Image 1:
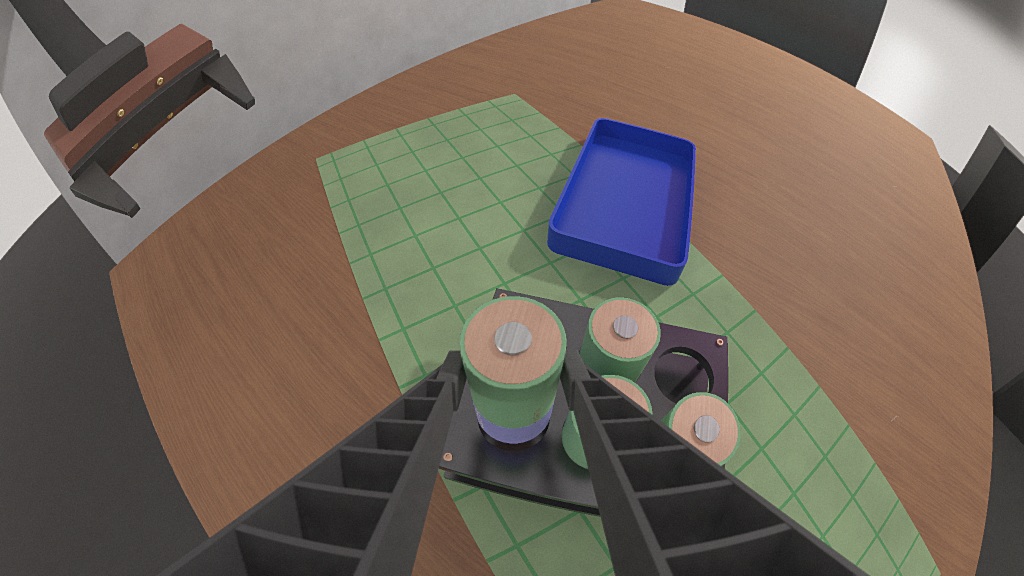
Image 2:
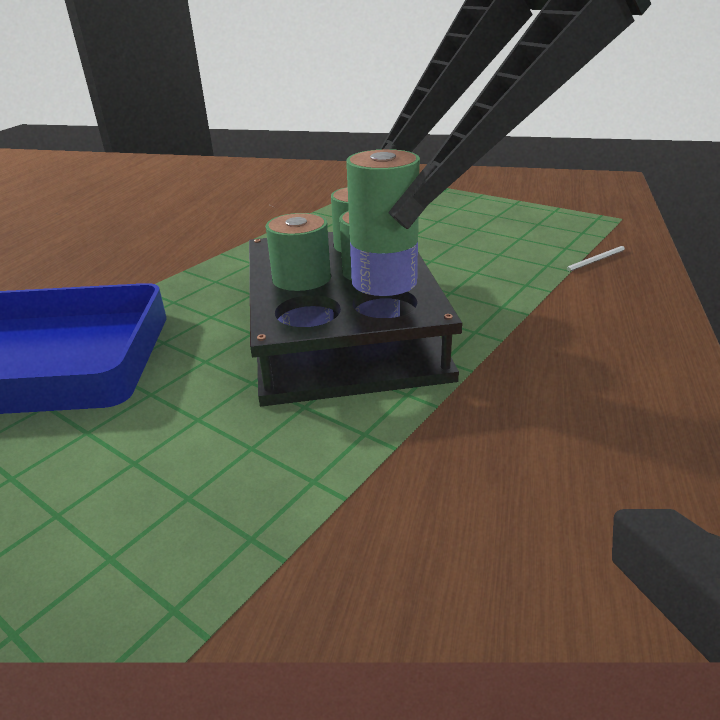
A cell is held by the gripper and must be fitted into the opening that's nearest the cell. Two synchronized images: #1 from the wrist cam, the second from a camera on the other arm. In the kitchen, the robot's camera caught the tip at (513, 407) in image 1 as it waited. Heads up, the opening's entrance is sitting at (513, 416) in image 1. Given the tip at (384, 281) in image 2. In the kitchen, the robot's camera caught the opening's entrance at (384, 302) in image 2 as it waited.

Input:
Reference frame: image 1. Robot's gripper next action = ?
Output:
It's lined up and straight, so guide it straight in.
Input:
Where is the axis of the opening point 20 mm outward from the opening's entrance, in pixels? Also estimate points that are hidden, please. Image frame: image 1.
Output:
(513, 401)
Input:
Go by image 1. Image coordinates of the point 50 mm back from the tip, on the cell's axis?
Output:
(513, 355)
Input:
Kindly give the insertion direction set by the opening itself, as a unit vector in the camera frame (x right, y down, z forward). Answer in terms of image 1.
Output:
[0.03, 0.60, 0.80]
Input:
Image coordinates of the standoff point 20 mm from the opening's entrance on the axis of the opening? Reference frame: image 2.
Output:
(384, 266)
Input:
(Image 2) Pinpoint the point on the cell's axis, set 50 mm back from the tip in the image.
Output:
(383, 182)
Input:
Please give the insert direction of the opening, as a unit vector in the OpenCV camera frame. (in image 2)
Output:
[0.03, 0.83, 0.55]
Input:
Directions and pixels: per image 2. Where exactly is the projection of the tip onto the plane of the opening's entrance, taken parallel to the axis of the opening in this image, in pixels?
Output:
(384, 302)
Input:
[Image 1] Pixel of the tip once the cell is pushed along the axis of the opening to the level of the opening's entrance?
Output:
(513, 416)
